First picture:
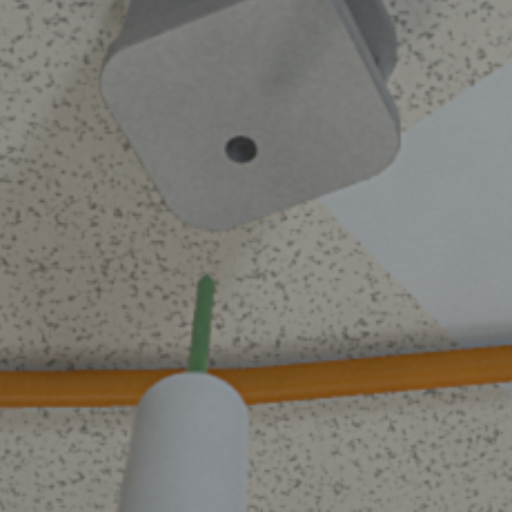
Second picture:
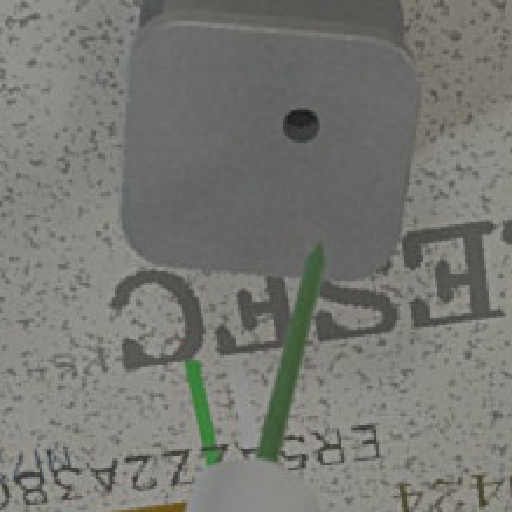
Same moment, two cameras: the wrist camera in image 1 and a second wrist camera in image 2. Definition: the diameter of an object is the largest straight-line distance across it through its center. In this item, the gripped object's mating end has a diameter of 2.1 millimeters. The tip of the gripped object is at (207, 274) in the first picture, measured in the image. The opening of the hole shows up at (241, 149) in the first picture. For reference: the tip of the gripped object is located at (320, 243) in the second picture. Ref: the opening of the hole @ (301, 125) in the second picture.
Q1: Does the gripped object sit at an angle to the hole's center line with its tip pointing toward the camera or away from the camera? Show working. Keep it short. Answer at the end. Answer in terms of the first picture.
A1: If it were straight, the gripped object would be seen about 38° from end-on
It's seen about 23° from end-on
Its rear end leans 38 - 23 = 15° toward the camera, so its tip points away from the camera
Answer: Away

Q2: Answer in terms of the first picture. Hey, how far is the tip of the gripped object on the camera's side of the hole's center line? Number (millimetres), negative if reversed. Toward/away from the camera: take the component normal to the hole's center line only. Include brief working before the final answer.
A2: The first picture: tip at (207, 274), hole at (241, 149)
The second picture: tip at (320, 243), hole at (301, 125)
Let g be the gap along the axis, d the offset away from the first picture's camera, and s the offset to the right in the first picture
s ≈ -2.0 mm
In the first picture it looks 15.1 mm out along the axis: 0.55 g + 0.83 d + 0.01 s = 15.1
In the second picture it looks 12.2 mm out along the axis: 0.39 g - 0.68 d - 0.62 s = 12.2
Solving: g = 27.8 mm, d = -0.2 mm
Answer: 0.2

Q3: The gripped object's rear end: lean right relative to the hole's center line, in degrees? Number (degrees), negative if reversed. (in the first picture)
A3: 1
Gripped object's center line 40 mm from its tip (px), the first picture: (188, 448)
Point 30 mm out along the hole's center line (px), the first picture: (221, 289)
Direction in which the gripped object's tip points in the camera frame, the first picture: [-0.07, -0.20, 0.98]
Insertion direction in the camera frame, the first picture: [0.00, -0.44, 0.90]
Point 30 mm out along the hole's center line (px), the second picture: (307, 240)
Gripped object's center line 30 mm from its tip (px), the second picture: (267, 454)
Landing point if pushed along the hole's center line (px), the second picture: (312, 136)
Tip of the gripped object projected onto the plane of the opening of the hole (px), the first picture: (227, 146)

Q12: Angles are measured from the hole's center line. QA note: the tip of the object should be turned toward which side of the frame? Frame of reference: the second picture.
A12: Left

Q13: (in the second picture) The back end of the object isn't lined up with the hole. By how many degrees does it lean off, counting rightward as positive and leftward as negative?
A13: -11°

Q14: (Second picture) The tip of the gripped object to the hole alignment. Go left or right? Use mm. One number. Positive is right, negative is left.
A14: -1.3

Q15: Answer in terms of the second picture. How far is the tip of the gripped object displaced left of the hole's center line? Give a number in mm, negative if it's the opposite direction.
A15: -1.3
